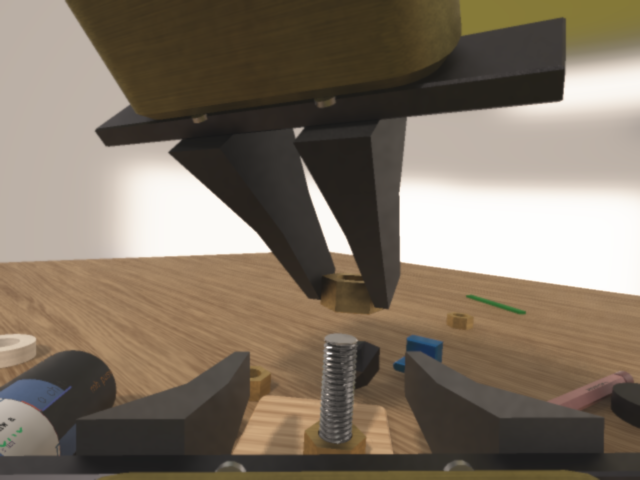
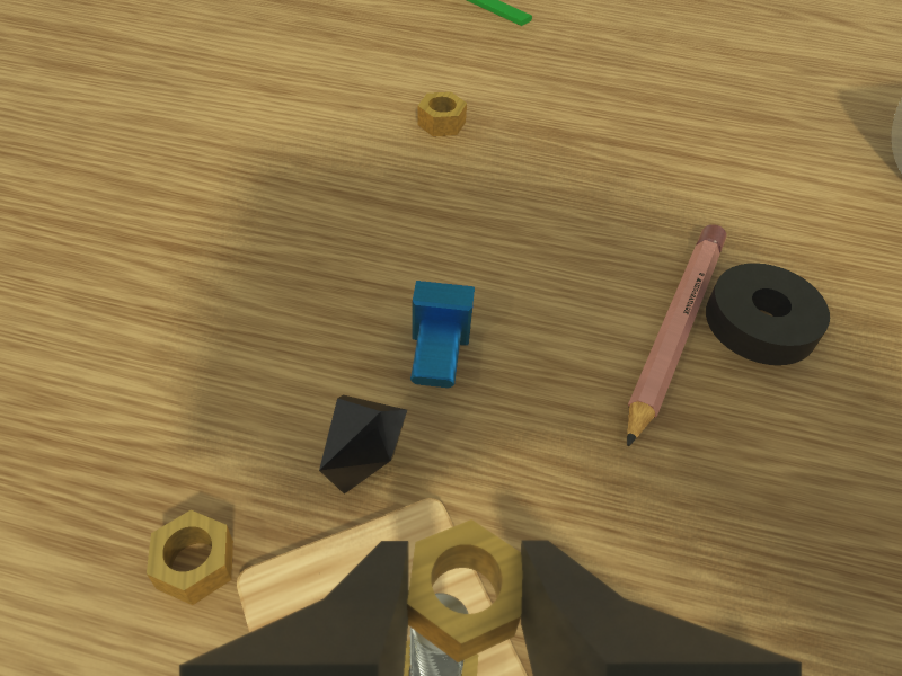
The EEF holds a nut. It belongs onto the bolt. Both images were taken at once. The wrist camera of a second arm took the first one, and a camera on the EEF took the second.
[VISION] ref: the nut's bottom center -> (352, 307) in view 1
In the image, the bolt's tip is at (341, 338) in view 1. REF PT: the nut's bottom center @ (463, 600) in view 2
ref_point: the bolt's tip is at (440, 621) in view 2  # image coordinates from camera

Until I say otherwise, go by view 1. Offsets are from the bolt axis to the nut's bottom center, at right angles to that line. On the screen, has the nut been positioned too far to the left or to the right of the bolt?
It has been positioned too far to the right.
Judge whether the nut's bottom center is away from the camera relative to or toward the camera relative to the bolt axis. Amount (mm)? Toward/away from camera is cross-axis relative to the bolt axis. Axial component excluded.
2 mm toward
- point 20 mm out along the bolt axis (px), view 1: (344, 281)
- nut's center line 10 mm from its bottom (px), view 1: (353, 278)
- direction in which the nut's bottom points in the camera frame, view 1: [-0.06, 1.00, 0.06]
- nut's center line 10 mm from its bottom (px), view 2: (466, 578)
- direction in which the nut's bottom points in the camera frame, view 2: [-0.05, 0.65, 0.76]
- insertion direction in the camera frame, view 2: [-0.05, 0.65, 0.76]
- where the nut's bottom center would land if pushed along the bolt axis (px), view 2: (459, 623)
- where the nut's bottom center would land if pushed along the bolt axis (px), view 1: (350, 340)
